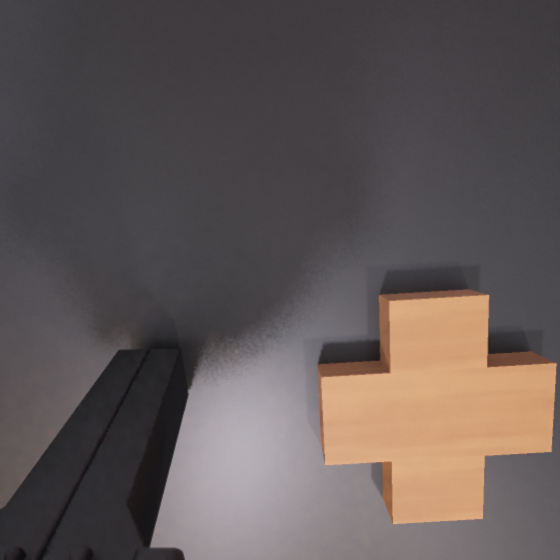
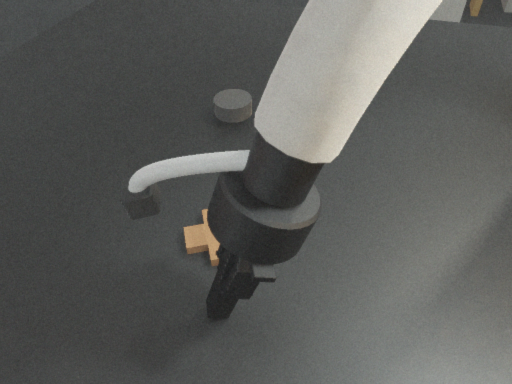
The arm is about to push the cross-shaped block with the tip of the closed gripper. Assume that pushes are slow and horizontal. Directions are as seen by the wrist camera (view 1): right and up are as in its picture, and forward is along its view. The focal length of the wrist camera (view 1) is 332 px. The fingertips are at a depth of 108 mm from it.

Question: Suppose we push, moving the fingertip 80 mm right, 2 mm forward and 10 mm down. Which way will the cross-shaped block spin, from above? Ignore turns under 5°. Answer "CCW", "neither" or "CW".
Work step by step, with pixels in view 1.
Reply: The push goes from [154, 373] to [398, 403].
In view 1, it goes mostly right.
The center of mass is at [431, 406].
The push's line passes through the center of mass.
Pushing right, through the center of mass, slides it with almost no turn.
Answer: neither
